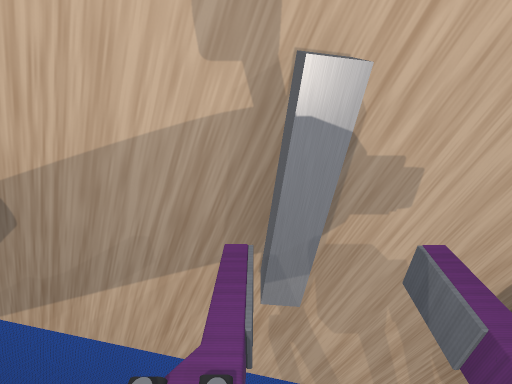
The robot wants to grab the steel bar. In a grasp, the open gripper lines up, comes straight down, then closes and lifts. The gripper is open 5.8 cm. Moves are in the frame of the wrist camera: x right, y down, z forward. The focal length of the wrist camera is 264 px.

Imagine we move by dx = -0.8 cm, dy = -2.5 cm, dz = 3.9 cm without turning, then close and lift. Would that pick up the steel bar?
Yes.

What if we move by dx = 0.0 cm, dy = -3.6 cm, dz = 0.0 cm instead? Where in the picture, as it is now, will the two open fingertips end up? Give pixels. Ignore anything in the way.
(253, 167) and (408, 168)

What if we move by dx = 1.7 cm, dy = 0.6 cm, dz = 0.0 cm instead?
(298, 280) and (453, 280)

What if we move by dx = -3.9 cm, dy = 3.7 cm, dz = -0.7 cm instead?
(142, 374) and (308, 375)
